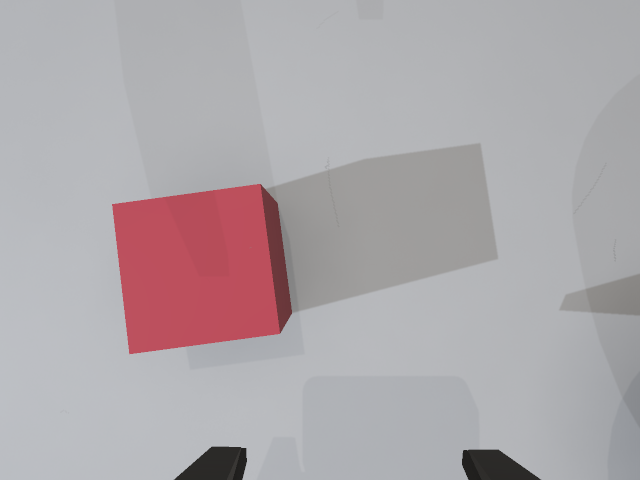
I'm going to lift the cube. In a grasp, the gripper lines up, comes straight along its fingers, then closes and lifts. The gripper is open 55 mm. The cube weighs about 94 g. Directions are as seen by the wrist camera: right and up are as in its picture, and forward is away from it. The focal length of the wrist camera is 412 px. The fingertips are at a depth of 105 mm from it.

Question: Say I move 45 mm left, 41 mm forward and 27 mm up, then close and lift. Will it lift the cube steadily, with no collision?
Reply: Yes

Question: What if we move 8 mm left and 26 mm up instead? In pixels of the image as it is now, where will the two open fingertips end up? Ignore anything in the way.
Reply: (217, 352) and (432, 354)
